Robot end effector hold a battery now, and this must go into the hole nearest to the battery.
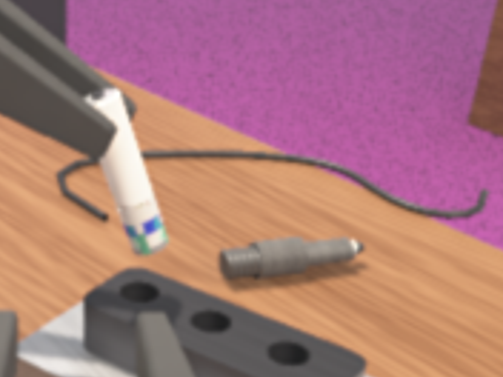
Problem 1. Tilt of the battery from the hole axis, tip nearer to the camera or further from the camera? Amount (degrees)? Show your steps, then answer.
If it were straight, the battery would be seen about 62° from end-on
It's seen about 65° from end-on
Its upper end leans 65 - 62 = 3° further from the camera, so its tip points nearer to the camera
=> 3° nearer

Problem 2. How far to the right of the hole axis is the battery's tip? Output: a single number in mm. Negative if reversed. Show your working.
Tip at [150, 246], hole at [139, 292]
Gap along the axis ≈ 15.2 mm
Pushed straight in, it lands at [148, 293]
Its miss has a component of 9.1 px to the right
Scale that way ≈ 3.49 px/mm
Offset = 9.1 / 3.49 = 2.6 mm
=> 2.6

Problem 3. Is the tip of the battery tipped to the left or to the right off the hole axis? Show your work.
Tip at [150, 246]
30 mm back along its center line: [116, 148]
If it were straight, that would be at [156, 144]
The difference has a component of 39.6 px to the left
At about 3.83 px/mm, that's 39.6 / 3.83 = 10.3 mm
Its upper end leans asin(10.3 / 30) = 20° that way, so its tip points to the right
=> Right
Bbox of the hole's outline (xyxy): [119, 281, 159, 302]
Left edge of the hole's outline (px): [119, 291]
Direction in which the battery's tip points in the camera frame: [0.31, 0.79, 0.53]
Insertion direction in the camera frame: [-0.04, 0.80, 0.59]
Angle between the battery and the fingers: 46°
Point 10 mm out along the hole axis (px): [140, 261]
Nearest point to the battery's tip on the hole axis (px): [141, 245]
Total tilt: 20°
